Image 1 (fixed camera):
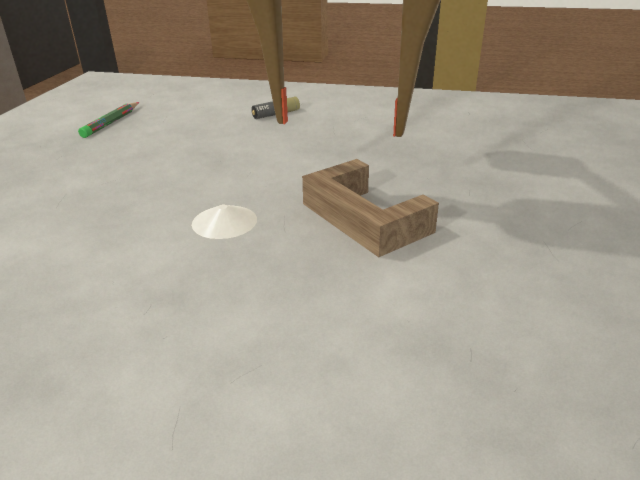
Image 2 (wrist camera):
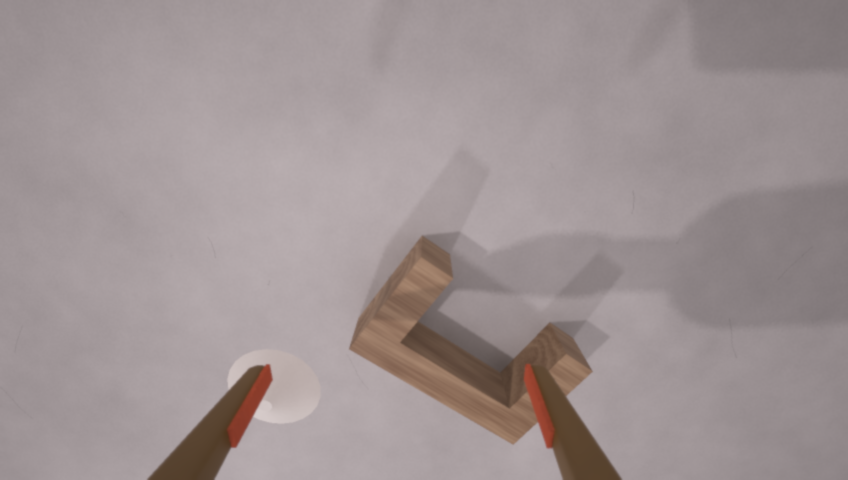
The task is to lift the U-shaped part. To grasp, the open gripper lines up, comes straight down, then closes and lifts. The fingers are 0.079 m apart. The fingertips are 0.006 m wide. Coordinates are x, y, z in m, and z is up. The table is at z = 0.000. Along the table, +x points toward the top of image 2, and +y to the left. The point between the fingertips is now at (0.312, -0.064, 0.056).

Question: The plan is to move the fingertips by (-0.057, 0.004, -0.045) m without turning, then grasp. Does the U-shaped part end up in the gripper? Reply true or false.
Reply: false

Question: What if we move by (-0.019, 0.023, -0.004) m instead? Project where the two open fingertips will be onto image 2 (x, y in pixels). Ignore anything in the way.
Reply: (215, 408) and (448, 408)

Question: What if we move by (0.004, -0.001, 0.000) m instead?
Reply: (273, 361) and (529, 361)

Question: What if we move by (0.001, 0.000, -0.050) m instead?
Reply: (314, 293) and (497, 292)
